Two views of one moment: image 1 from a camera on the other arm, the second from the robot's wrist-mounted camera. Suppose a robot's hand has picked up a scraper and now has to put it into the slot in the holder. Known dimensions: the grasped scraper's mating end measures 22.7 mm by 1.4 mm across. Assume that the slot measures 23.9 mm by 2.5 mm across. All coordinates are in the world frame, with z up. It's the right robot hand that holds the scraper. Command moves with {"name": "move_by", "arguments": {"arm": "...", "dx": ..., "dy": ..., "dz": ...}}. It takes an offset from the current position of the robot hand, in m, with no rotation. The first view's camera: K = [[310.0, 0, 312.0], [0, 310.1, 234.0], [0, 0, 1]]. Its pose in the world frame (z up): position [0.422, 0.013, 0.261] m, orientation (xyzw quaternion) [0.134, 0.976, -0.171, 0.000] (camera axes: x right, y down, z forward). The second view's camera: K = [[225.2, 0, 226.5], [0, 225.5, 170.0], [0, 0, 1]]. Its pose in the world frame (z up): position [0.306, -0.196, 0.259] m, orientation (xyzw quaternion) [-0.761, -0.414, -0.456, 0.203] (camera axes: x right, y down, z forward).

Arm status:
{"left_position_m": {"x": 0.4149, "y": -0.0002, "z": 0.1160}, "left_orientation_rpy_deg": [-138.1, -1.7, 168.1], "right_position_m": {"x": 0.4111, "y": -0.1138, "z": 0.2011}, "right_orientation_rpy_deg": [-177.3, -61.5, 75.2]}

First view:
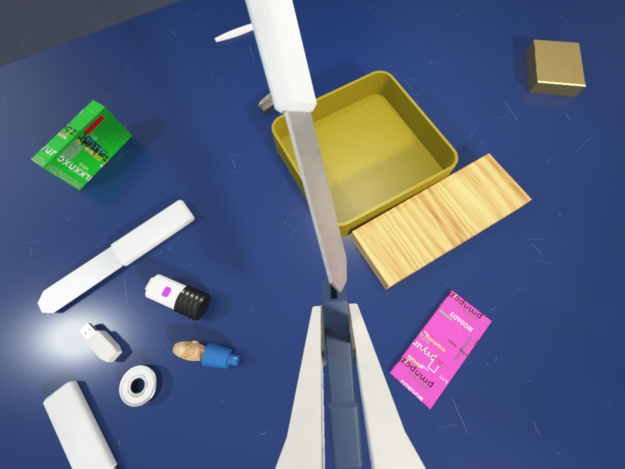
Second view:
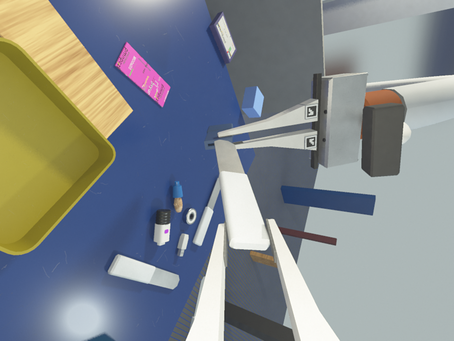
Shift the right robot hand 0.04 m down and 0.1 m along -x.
{"name": "move_by", "arguments": {"arm": "right", "dx": -0.1000, "dy": 0.0000, "dz": -0.0400}}
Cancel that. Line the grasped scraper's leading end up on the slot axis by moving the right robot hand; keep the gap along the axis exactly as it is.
{"name": "move_by", "arguments": {"arm": "right", "dx": 0.0032, "dy": -0.0039, "dz": -0.0059}}
